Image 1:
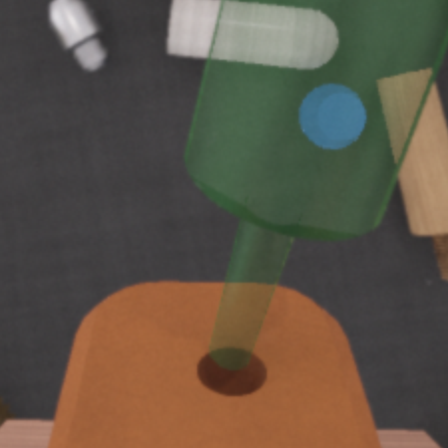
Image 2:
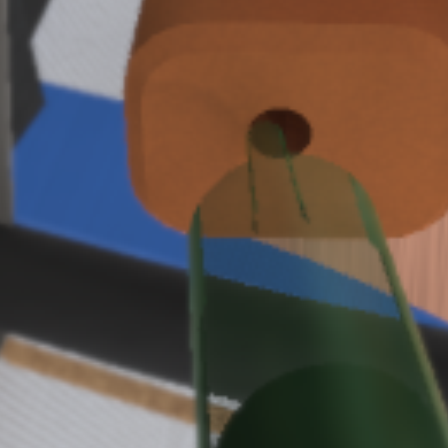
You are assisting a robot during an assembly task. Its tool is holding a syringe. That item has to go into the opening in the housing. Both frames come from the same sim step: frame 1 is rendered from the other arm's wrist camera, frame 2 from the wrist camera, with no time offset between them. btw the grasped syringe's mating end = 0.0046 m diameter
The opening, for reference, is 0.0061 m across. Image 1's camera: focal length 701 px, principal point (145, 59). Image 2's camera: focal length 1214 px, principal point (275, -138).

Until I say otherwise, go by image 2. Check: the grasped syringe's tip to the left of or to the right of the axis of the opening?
left
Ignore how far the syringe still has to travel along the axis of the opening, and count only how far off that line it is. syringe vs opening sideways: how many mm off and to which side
1.5 mm, left
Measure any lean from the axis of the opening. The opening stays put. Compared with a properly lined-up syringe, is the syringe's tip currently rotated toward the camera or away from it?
The tip is rotated 13° away from the camera.
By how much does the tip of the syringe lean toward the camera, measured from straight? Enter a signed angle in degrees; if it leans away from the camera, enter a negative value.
-13°
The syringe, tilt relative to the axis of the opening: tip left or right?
left
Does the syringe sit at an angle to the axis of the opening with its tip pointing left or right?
left
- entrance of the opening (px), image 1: (231, 370)
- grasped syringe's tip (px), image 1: (229, 353)
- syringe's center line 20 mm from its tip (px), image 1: (286, 163)
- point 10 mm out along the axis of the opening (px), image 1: (231, 269)
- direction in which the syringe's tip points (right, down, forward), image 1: [-0.18, 0.90, 0.39]
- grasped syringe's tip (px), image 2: (264, 138)
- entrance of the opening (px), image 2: (280, 133)
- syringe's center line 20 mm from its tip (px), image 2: (286, 249)
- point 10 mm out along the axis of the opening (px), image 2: (278, 205)
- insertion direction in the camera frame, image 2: [0.02, -0.43, 0.90]
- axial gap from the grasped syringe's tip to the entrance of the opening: 0.6 mm
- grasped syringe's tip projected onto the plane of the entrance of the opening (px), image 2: (264, 135)
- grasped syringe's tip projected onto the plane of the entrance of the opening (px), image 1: (229, 359)
